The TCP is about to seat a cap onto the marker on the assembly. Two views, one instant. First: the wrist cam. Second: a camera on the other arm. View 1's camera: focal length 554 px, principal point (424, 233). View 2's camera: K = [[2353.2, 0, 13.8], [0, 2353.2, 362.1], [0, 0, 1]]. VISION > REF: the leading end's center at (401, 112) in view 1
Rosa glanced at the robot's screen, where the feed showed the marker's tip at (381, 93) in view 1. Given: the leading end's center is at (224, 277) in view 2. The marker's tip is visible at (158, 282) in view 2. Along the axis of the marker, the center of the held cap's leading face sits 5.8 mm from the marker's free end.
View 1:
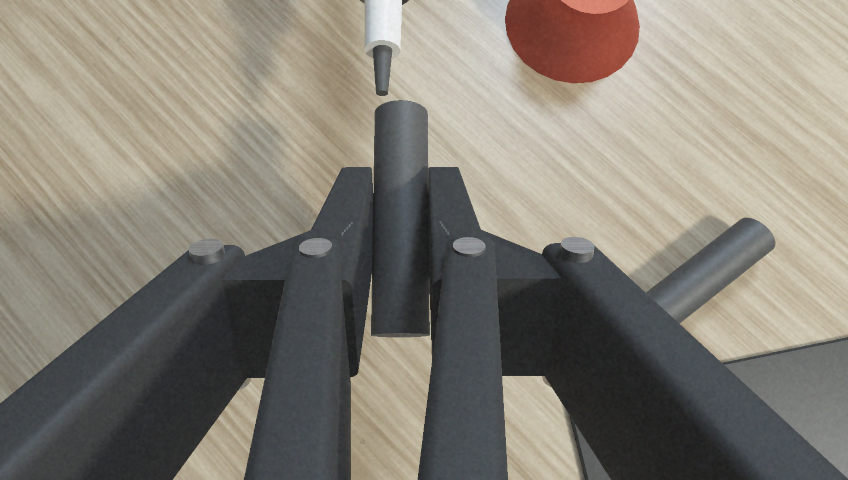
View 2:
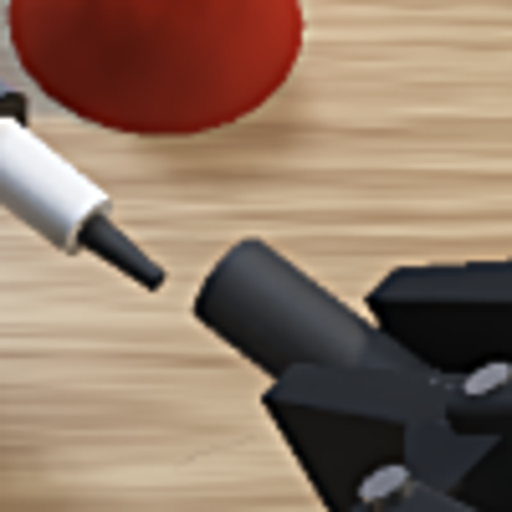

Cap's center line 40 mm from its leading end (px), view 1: (400, 300)
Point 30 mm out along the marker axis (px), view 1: (380, 225)
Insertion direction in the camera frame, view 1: [-0.01, -0.97, 0.25]
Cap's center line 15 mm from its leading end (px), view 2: (329, 357)
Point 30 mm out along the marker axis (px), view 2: (367, 445)
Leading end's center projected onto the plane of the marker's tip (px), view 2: (185, 246)
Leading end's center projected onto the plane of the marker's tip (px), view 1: (401, 87)
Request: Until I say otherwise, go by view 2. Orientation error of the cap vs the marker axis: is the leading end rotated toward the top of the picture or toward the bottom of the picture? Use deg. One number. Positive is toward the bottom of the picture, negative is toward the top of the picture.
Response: 0
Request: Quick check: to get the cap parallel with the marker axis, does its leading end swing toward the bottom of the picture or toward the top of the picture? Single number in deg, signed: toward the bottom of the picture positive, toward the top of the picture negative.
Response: 0
